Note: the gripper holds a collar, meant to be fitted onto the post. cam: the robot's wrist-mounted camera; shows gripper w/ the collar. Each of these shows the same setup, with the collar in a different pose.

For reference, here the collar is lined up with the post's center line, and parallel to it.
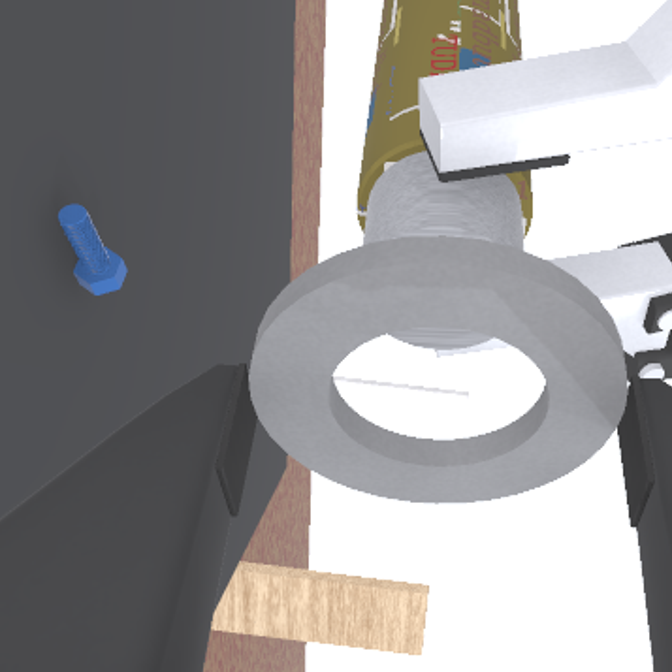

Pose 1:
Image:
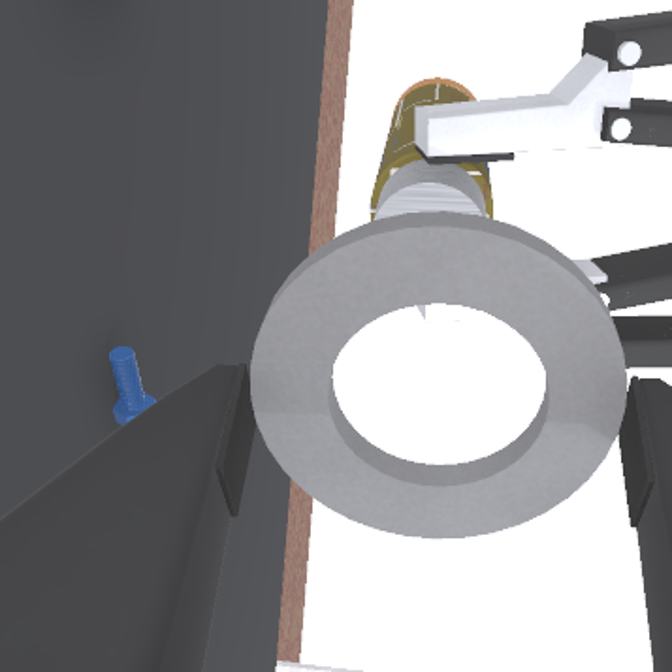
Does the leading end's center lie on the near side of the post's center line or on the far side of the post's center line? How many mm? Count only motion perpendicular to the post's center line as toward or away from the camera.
Near side, 6.3 mm
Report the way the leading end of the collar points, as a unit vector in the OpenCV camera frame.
[0.00, -0.56, 0.83]
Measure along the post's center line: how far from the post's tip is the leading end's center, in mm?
69.3 mm

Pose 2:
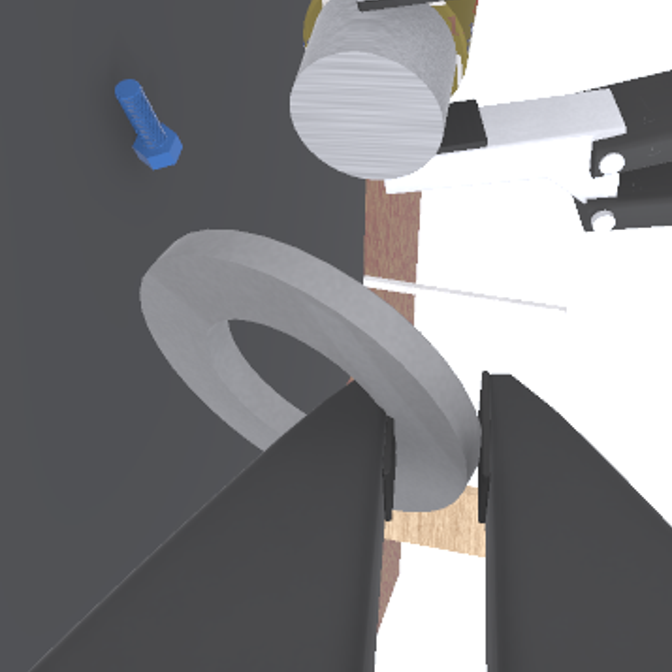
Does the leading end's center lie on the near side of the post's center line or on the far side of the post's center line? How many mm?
Far side, 4.0 mm
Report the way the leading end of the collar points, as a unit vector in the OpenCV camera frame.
[0.45, -0.74, 0.50]
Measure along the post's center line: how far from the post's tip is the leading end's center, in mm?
45.0 mm

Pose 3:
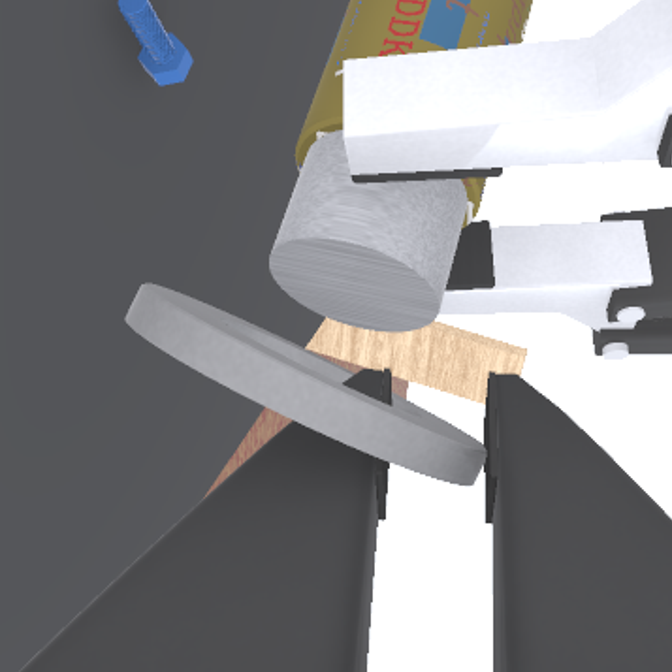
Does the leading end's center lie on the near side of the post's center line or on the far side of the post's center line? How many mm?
Near side, 2.6 mm
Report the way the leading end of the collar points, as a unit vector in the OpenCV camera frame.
[0.45, -0.90, -0.01]
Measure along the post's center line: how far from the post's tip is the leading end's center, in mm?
13.5 mm

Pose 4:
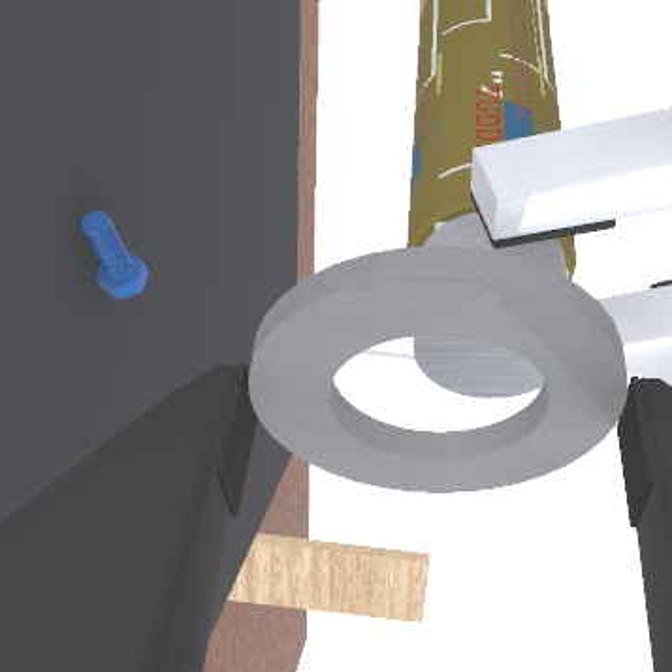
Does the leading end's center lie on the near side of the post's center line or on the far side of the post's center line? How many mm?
Near side, 10.6 mm
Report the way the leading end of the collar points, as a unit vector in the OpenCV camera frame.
[0.00, -0.82, 0.58]
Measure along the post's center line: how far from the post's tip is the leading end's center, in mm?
13.0 mm

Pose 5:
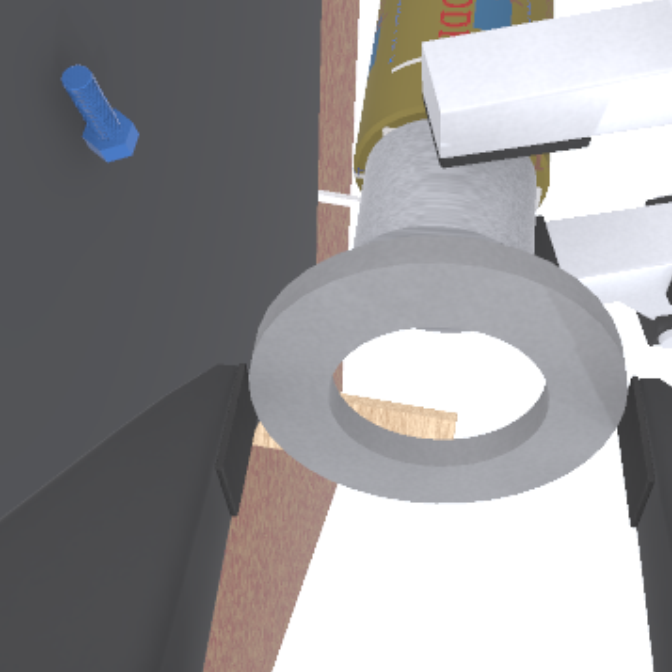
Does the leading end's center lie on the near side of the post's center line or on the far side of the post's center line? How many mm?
Far side, 6.0 mm
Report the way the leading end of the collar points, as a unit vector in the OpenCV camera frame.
[0.01, -0.77, 0.64]
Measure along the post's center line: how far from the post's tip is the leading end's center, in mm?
10.4 mm

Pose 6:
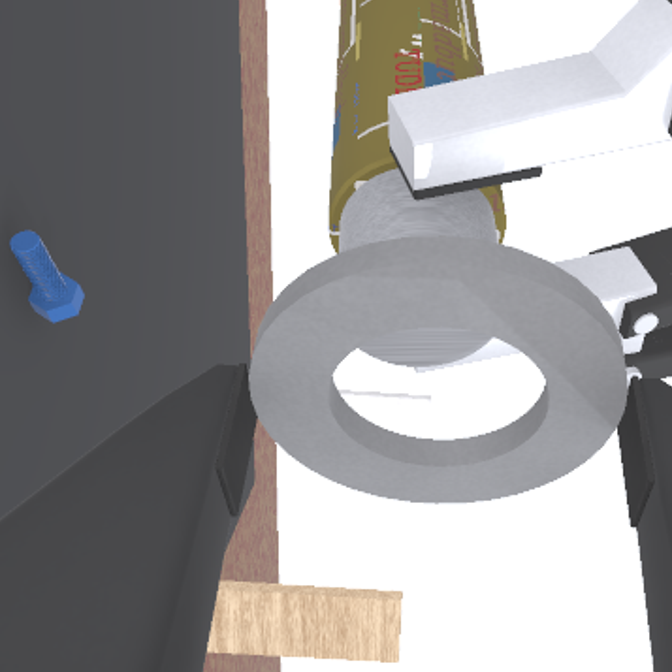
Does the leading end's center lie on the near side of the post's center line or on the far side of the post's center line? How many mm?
Near side, 0.9 mm
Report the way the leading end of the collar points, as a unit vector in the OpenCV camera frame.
[0.01, -0.77, 0.64]
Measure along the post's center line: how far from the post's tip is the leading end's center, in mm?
13.1 mm

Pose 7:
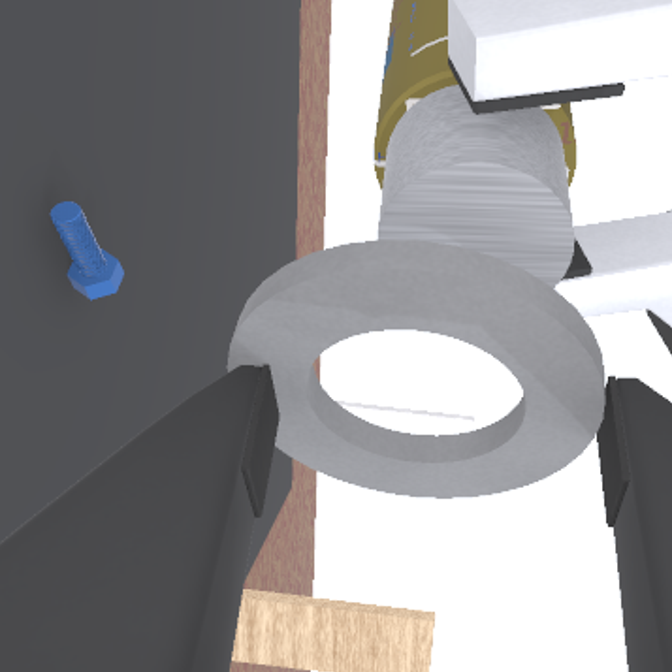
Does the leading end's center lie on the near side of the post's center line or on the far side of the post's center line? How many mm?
Far side, 16.4 mm
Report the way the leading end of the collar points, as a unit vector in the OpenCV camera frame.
[0.08, -0.79, 0.60]
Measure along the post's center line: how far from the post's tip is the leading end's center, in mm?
6.3 mm
